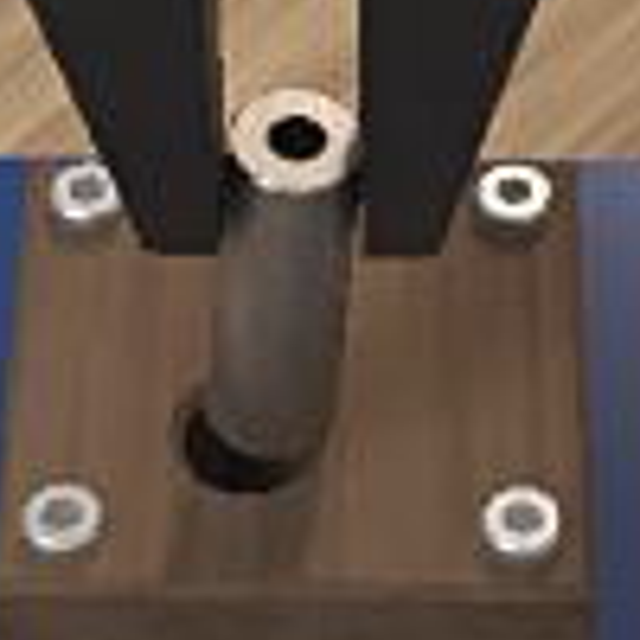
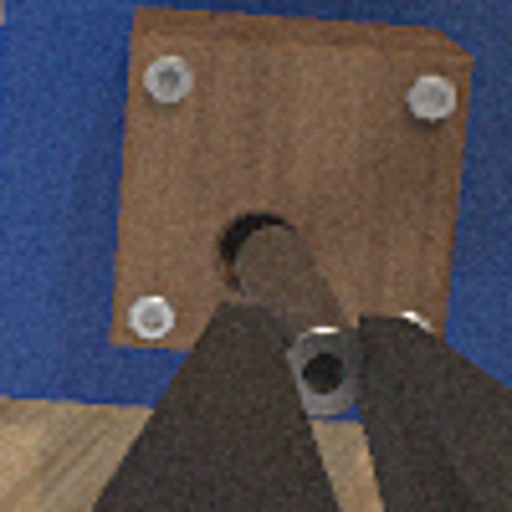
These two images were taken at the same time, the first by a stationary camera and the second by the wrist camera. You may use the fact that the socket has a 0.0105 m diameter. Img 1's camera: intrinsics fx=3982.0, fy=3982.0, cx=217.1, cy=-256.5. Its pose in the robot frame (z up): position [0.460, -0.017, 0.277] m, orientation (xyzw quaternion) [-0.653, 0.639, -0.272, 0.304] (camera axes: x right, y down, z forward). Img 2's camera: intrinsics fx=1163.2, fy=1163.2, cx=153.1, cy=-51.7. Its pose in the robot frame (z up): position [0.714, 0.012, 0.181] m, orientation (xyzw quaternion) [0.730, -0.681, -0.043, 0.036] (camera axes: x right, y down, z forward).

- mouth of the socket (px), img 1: (247, 432)
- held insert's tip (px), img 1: (270, 406)
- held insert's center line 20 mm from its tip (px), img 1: (287, 237)
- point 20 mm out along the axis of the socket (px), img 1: (240, 264)
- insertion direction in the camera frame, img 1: [0.03, 0.74, 0.67]
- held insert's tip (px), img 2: (273, 262)
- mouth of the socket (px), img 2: (258, 253)
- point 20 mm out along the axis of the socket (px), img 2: (270, 316)
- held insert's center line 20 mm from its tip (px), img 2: (303, 328)
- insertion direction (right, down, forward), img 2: [0.01, -0.11, 0.99]
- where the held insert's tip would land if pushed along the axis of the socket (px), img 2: (271, 254)
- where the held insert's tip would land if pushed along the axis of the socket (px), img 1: (271, 431)
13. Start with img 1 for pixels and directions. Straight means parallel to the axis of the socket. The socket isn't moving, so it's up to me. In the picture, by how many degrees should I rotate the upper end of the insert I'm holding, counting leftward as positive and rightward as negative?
4.9°
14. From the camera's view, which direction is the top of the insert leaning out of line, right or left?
Right
